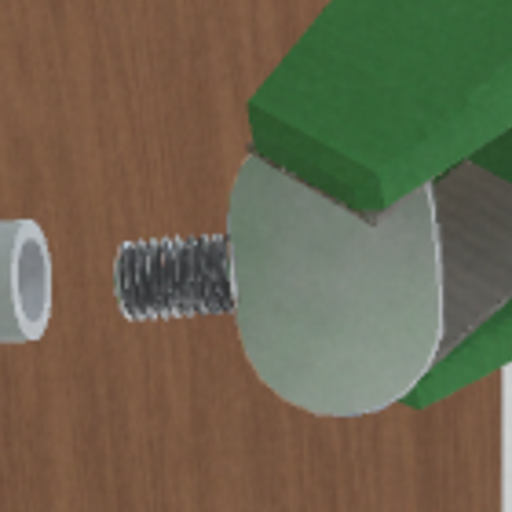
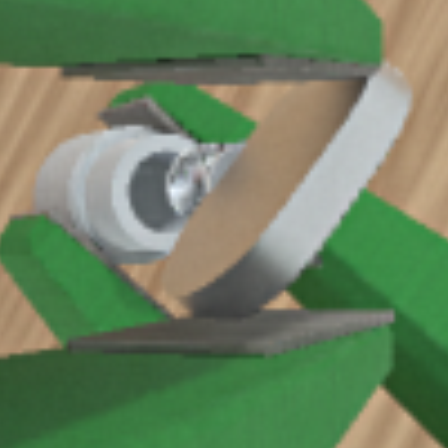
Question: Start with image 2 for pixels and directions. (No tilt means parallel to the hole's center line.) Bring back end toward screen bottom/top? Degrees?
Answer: Toward screen top, 2°

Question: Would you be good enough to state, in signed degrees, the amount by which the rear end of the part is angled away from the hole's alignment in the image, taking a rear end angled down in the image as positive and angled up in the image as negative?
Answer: +2°

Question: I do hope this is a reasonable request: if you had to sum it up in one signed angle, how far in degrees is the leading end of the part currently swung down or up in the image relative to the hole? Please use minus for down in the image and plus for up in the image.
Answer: +2°
